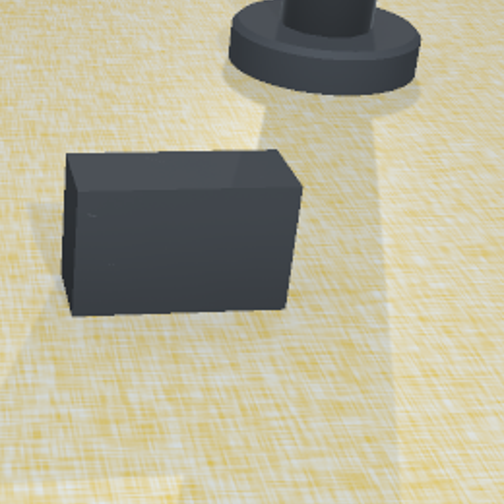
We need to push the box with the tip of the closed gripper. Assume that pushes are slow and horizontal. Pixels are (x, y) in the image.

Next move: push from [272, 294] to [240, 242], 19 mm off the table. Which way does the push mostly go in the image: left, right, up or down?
up

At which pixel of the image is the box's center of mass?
[176, 231]

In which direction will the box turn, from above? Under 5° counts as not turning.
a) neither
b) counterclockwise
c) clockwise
b
